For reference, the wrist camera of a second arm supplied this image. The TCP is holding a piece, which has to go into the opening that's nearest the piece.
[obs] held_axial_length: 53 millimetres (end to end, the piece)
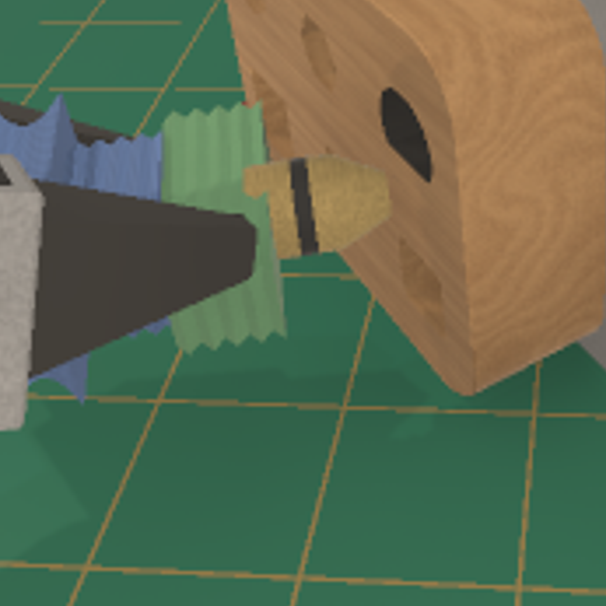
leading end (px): (387, 194)
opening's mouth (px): (405, 138)
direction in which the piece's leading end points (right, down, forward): [0.97, -0.14, 0.18]
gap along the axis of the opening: 4.0 mm
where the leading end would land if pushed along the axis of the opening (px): (412, 183)
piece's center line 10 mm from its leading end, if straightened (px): (323, 220)
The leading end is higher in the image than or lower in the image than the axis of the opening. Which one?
lower
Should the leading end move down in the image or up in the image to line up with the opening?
up
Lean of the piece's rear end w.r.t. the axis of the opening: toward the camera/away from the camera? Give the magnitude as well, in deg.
16° away
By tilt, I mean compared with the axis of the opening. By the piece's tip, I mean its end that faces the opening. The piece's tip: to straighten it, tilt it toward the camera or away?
Away, by 16°.
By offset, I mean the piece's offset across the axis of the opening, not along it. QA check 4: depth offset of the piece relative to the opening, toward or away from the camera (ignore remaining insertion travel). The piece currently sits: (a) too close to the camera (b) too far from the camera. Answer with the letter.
b
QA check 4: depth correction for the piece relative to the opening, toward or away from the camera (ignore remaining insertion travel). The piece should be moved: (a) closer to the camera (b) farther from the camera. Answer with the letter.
a
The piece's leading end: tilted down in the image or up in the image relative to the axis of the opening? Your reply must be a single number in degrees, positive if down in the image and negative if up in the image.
14
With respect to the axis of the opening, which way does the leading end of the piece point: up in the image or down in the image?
down
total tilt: 21°
